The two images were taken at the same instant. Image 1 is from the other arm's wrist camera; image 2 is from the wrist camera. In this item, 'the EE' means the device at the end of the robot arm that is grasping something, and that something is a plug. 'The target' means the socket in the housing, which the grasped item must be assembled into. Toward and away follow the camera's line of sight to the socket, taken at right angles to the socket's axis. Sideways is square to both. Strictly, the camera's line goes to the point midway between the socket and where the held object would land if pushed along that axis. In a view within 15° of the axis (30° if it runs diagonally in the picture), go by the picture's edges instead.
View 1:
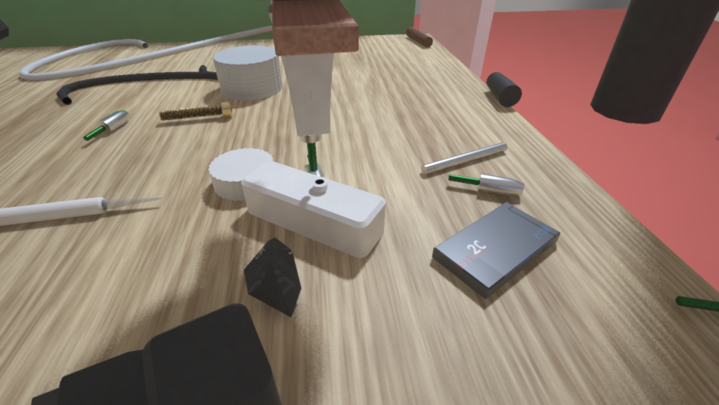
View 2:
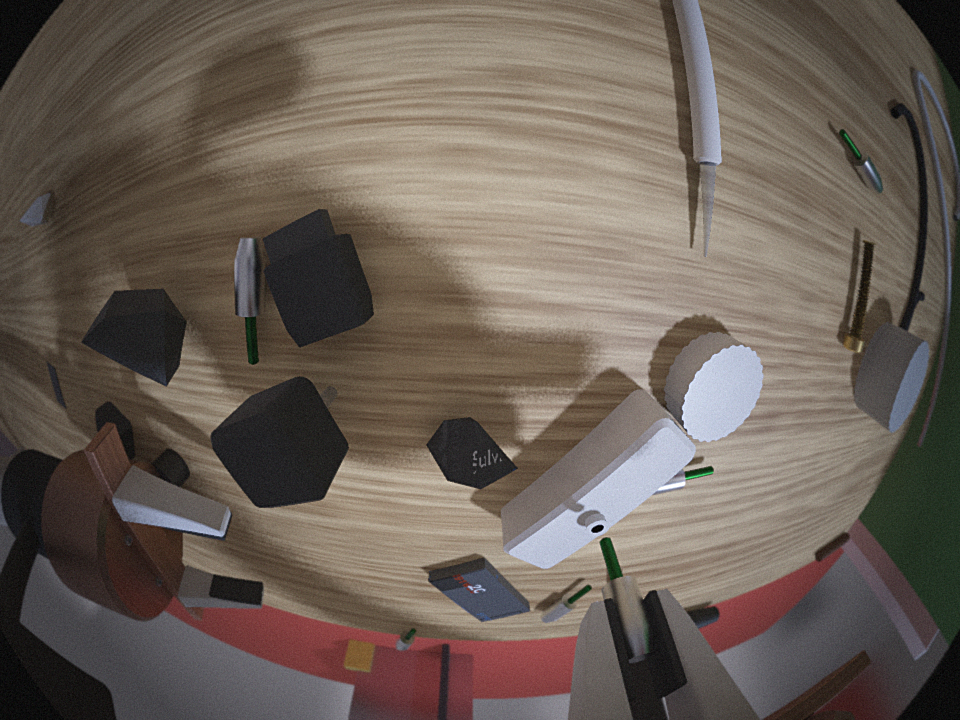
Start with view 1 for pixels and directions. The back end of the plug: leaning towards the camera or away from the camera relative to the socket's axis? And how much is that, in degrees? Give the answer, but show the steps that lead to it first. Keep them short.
If it were straight, the plug would be seen about 57° from end-on
It's seen about 56° from end-on
Its back end leans 57 - 56 = 1° towards the camera, so its tip points away from the camera
Answer: Towards, 1°

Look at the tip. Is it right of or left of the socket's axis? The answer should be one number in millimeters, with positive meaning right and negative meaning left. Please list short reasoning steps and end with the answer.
Tip at (313, 170), socket at (319, 181)
Gap along the axis ≈ 6.9 mm
Pushed straight in, it lands at (314, 182)
Its miss has a component of 4.9 px left
Scale that way ≈ 2.03 px/mm
Offset = 4.9 / 2.03 = 2.4 mm
Answer: -2.4
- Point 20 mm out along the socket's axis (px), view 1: (316, 146)
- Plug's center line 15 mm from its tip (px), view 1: (311, 143)
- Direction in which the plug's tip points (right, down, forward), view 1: [0.00, 0.78, 0.63]
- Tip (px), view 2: (604, 539)
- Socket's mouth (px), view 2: (597, 528)
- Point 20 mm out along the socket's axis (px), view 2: (613, 576)
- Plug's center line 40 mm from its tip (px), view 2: (638, 652)
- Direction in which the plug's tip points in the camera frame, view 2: [0.01, -0.38, 0.92]
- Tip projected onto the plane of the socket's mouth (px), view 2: (599, 524)
